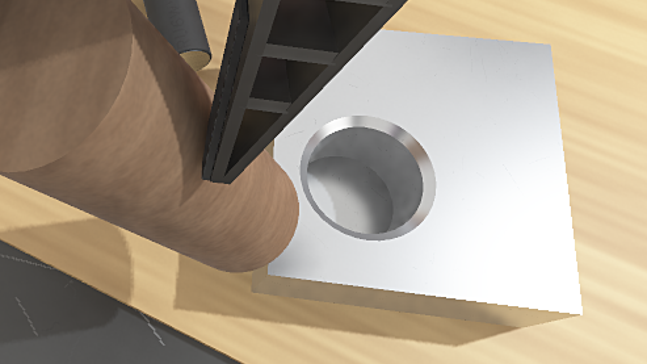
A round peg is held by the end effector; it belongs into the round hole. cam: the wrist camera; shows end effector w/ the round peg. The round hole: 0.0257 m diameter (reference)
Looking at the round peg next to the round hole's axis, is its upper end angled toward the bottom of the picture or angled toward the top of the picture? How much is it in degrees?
down, 2°

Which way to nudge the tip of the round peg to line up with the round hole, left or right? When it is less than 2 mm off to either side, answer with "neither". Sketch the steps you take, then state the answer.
Lower end at (236, 210), round hole at (367, 175)
Gap along the axis ≈ 10.6 mm
Pushed straight in, it lands at (230, 224)
Its miss has a component of 142.4 px left
Scale that way ≈ 4.56 px/mm
Offset = 142.4 / 4.56 = 31.2 mm
Answer: right

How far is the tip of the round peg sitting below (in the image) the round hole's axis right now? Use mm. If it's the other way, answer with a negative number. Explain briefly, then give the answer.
Lower end at (236, 210), round hole at (367, 175)
Gap along the axis ≈ 10.6 mm
Pushed straight in, it lands at (230, 224)
Its miss has a component of 46.4 px toward the bottom of the picture
Scale that way ≈ 4.35 px/mm
Offset = 46.4 / 4.35 = 10.7 mm
Answer: 10.7

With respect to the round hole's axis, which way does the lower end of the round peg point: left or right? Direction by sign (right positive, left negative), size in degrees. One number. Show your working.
Lower end at (236, 210)
50 mm back along its center line: (133, 136)
If it were straight, that would be at (285, 108)
The difference has a component of 150.3 px left
At about 7.2 px/mm, that's 150.3 / 7.2 = 20.9 mm
Its upper end leans asin(20.9 / 50) = 25° that way, so its lower end points right
Answer: 25
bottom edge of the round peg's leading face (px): (242, 272)
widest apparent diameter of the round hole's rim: 121 px
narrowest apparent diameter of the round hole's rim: 104 px
